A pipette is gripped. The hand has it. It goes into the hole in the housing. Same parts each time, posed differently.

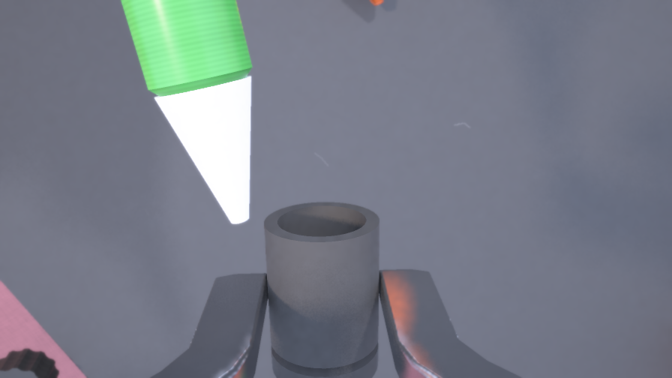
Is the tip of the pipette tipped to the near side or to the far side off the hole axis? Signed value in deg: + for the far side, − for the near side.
-1
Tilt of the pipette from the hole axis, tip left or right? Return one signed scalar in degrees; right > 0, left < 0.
+11
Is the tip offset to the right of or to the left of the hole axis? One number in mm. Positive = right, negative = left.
-10.8
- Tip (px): (240, 219)
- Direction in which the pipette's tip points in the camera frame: [0.20, 0.94, 0.28]
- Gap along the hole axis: 2.0 mm

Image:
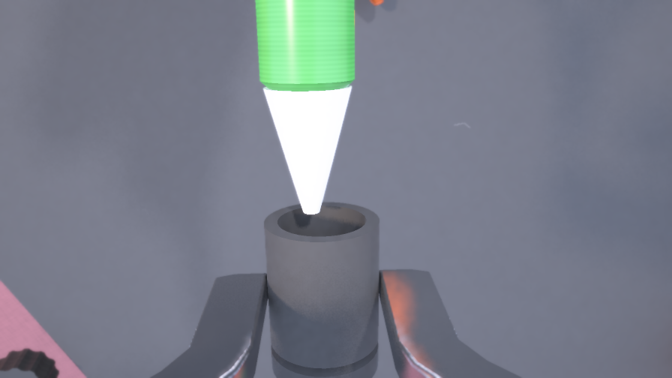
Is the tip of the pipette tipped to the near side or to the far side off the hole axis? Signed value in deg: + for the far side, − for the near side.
0
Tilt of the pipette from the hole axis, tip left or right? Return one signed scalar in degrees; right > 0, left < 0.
0
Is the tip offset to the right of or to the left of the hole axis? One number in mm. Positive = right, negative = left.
-1.4
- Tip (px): (311, 211)
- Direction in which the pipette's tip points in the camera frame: [0.01, 0.96, 0.29]
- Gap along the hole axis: 0.8 mm

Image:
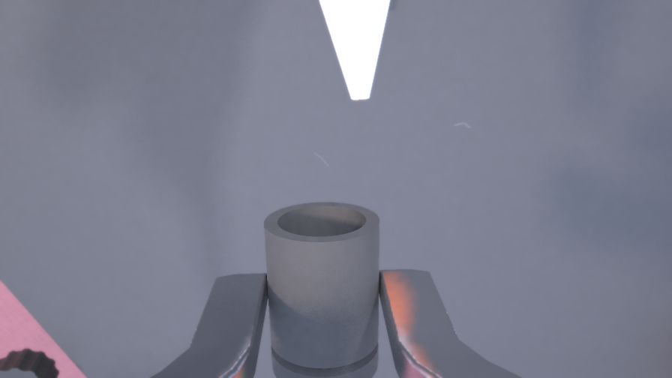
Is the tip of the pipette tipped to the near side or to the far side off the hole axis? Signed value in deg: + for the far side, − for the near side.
-2
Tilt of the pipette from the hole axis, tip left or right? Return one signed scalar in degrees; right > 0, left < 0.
+3
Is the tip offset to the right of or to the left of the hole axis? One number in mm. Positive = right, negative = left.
+5.4
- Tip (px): (360, 98)
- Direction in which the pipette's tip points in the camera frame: [0.06, 0.97, 0.25]
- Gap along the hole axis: 16.5 mm
